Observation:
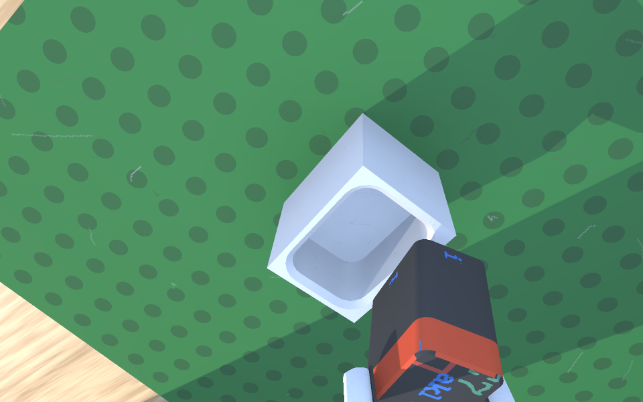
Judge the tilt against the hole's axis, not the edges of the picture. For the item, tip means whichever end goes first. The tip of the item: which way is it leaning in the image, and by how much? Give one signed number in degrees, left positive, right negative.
-5.1°
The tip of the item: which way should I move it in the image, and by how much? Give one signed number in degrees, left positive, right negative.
5.1°
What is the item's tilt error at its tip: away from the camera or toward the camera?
The tip is off by 6.0° toward the camera.
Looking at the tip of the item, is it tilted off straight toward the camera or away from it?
Toward
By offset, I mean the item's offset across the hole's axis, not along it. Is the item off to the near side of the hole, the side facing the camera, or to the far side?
far
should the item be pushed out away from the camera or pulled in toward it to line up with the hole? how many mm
pulled in toward the camera, 9.8 mm
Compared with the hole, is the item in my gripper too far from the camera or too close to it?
It's too far from the camera.
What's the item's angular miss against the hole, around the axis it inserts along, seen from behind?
15.7 degrees counterclockwise
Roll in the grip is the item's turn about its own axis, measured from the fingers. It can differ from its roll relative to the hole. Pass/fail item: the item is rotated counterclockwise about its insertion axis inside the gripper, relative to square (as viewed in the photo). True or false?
False
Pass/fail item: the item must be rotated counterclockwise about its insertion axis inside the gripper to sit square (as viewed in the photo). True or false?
True
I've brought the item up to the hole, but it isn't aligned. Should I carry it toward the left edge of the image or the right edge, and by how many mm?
The left edge, 19.6 mm
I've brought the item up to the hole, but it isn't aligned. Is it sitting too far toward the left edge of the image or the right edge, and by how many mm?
The right edge, 19.6 mm
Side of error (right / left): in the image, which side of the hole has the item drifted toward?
Right
